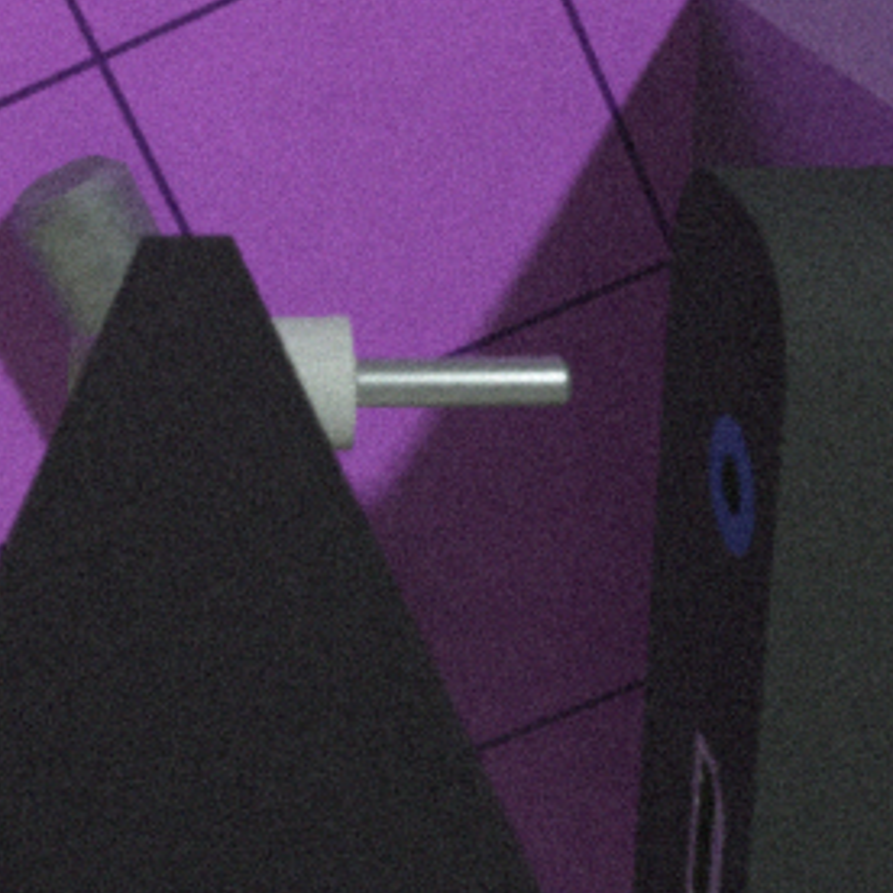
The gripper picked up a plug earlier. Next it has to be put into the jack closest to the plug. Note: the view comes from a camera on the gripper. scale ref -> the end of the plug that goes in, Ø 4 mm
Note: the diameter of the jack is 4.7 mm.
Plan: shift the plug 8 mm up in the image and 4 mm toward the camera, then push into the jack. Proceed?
No. That move goes the wrong way. Move the plug 8 mm down in the image and 4 mm toward the camera. Then guide it straight in.
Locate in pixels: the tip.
(567, 381)
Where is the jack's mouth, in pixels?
(731, 484)
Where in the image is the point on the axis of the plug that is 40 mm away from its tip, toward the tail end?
(81, 385)
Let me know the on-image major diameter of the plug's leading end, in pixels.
35 px
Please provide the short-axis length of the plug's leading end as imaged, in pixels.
7 px
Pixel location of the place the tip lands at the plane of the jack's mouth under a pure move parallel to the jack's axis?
(705, 380)
